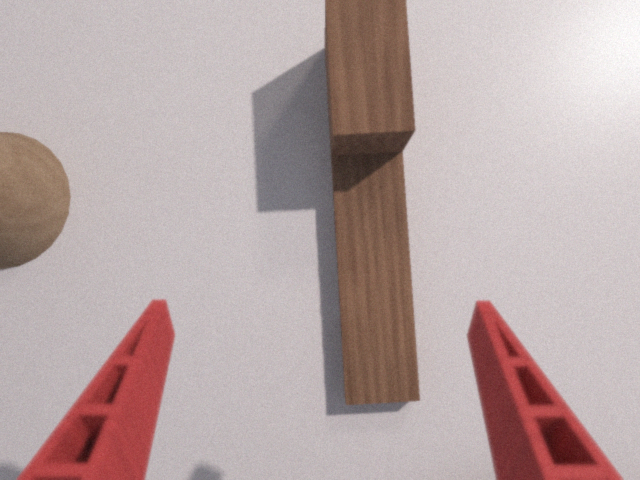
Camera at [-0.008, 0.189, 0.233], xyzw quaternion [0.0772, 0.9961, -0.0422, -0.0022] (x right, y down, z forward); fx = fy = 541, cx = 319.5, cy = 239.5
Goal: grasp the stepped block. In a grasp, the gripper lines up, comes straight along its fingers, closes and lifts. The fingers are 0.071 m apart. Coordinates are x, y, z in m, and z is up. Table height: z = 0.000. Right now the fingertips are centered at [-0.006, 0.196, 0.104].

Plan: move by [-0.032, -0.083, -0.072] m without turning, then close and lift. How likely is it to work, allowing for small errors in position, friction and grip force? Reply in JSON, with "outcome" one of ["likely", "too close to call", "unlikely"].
{"outcome": "likely"}

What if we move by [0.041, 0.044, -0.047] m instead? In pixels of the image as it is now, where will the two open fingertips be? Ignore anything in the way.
[100, 467] and [326, 468]

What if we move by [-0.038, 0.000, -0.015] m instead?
[327, 292] and [595, 293]

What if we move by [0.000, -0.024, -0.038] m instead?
[194, 233] and [423, 233]

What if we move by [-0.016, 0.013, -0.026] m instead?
[256, 349] and [507, 350]

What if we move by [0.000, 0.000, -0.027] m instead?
[197, 312] and [445, 312]

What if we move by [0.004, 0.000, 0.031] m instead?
[100, 331] and [498, 332]

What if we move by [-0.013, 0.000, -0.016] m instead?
[236, 306] and [503, 307]

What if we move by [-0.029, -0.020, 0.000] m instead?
[277, 215] and [574, 216]
